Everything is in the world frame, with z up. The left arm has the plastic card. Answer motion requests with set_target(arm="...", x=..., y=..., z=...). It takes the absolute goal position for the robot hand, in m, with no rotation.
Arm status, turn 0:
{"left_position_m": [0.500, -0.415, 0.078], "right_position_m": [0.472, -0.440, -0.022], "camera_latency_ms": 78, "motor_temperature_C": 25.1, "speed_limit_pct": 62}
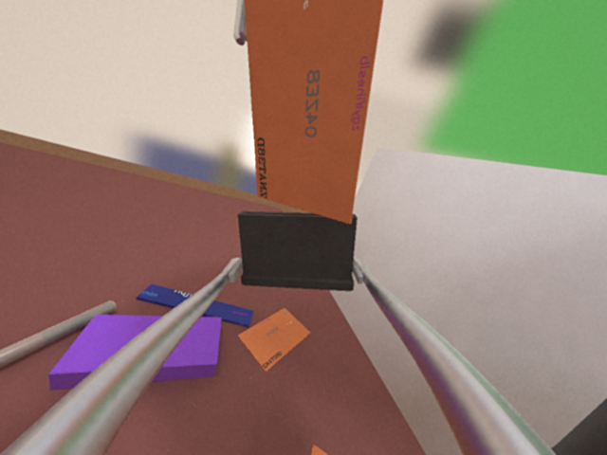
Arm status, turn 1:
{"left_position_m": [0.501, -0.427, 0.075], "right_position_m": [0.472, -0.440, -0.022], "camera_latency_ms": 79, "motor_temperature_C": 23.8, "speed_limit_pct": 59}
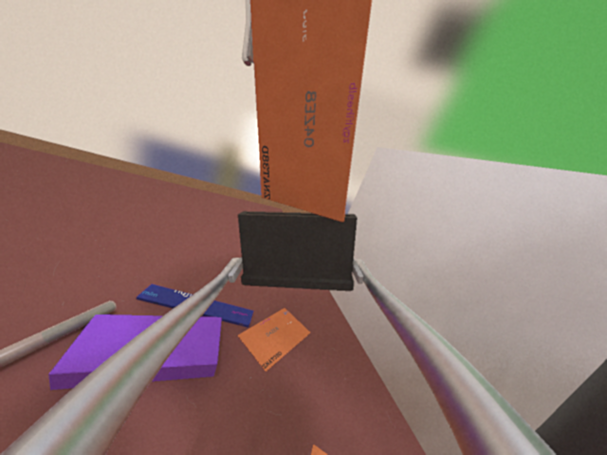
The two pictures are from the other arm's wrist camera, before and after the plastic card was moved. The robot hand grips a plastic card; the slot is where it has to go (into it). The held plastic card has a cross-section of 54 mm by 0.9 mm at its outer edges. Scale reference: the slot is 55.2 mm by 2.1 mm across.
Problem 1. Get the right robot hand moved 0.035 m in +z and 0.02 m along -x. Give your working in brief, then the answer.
Now at [0.472, -0.440, -0.022]
Move by [-0.020, 0.000, 0.035]
x: 0.472 - 0.020 = 0.452
y: -0.440 + 0.000 = -0.440
z: -0.022 + 0.035 = 0.013
Final answer: set_target(arm="right", x=0.452, y=-0.440, z=0.013)
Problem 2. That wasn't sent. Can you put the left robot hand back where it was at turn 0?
set_target(arm="left", x=0.500, y=-0.415, z=0.078)
